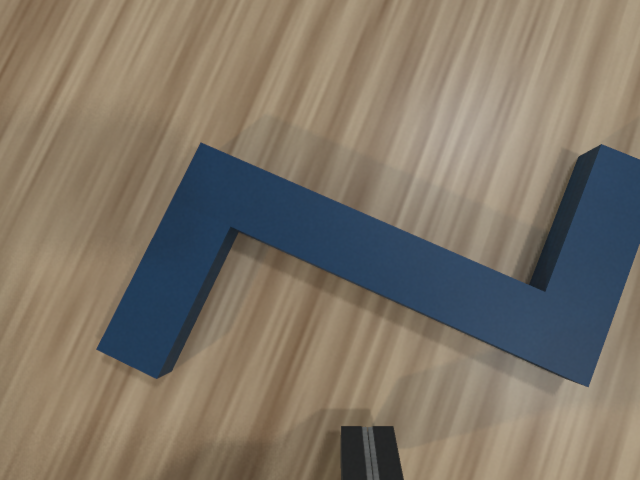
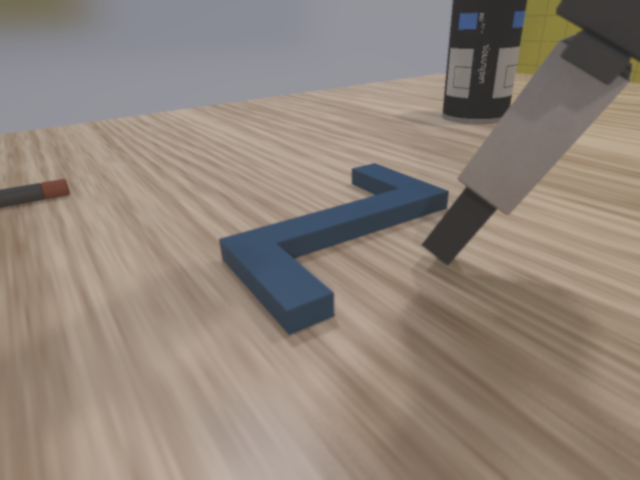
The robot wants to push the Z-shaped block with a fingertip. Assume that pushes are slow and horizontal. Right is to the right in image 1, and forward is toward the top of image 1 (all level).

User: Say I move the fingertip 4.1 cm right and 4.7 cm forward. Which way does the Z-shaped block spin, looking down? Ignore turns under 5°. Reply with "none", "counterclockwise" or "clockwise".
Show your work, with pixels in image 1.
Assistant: The push goes from [366, 445] to [505, 274].
In image 1, it goes mostly up.
The center of mass is at [382, 260].
The push's line passes right of the center of mass.
Pushing up, right of the center of mass, turns it counterclockwise.
Answer: counterclockwise

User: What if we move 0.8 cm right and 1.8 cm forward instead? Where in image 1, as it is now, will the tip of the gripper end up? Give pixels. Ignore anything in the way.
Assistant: [393, 380]

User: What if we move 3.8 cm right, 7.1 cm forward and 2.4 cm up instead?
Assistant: [530, 168]

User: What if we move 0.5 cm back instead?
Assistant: [366, 464]
